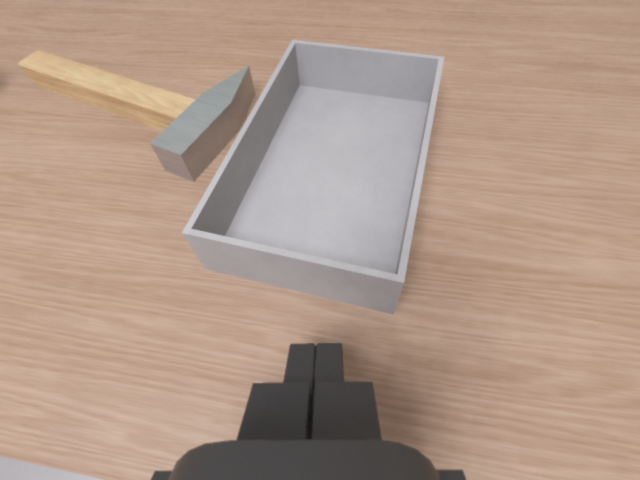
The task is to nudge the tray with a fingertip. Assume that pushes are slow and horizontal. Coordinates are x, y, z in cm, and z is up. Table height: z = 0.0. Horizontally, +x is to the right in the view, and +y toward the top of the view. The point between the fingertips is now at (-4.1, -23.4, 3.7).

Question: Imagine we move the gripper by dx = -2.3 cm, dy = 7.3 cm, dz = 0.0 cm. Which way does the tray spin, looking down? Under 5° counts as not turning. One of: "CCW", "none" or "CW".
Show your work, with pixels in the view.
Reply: The push goes from (316, 350) to (278, 228).
In the view, it goes mostly up.
The center of mass is at (334, 161). Projected to the push's height, it's at (334, 138).
The push's line passes left of the center of mass.
Pushing up, left of the center of mass, turns it clockwise.
Answer: CW

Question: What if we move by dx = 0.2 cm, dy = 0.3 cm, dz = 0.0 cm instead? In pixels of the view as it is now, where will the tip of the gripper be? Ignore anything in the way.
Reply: (320, 343)

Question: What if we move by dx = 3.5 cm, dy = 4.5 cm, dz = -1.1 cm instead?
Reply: (378, 278)

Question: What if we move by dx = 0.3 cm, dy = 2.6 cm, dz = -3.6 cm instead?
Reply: (325, 324)

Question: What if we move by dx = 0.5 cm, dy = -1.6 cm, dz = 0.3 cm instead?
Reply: (326, 384)

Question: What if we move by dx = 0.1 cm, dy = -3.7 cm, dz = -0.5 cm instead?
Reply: (318, 438)

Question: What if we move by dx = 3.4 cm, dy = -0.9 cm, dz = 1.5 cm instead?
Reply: (390, 360)
